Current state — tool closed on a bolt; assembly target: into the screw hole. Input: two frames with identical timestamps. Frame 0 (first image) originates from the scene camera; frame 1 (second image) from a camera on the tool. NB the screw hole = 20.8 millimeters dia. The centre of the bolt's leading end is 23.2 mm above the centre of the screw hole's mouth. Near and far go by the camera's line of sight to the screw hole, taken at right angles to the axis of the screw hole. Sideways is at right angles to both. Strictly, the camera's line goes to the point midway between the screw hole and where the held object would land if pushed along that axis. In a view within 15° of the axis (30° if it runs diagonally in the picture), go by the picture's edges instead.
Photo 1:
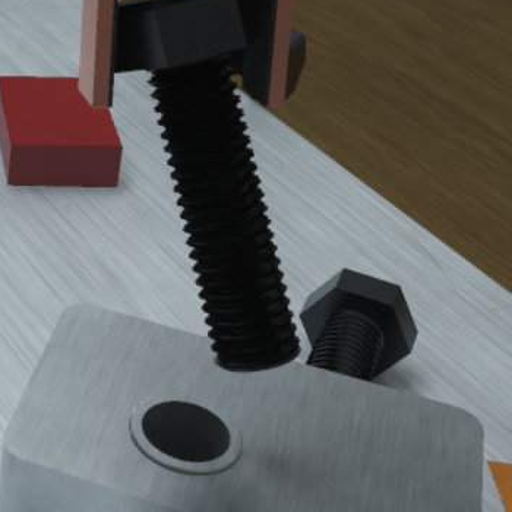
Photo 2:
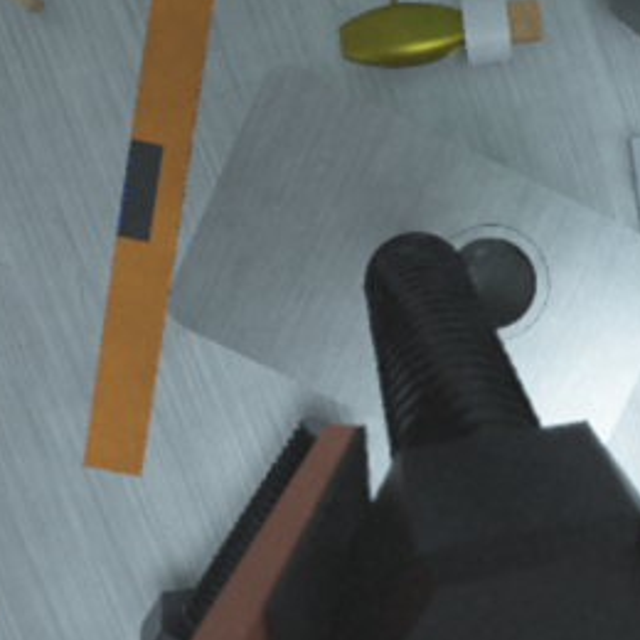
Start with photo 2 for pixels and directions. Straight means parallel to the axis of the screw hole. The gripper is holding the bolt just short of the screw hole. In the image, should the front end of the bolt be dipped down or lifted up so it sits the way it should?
down
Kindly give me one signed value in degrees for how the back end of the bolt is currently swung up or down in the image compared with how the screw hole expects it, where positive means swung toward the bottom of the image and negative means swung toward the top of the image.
+24°
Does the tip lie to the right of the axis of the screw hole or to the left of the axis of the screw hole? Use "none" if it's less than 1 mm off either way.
left
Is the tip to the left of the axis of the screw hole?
yes
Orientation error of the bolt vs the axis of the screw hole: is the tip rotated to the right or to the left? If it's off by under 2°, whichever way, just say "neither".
left
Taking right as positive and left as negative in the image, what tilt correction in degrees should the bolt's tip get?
15°
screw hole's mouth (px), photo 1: [185, 430]
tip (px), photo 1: [258, 357]
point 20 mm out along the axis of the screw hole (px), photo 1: [198, 366]
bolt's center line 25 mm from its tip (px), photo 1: [233, 254]
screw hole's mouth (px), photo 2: [490, 283]
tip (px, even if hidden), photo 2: [415, 278]
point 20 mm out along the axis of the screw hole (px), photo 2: [486, 282]
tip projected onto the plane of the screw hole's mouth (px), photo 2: [431, 280]
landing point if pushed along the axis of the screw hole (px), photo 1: [242, 433]
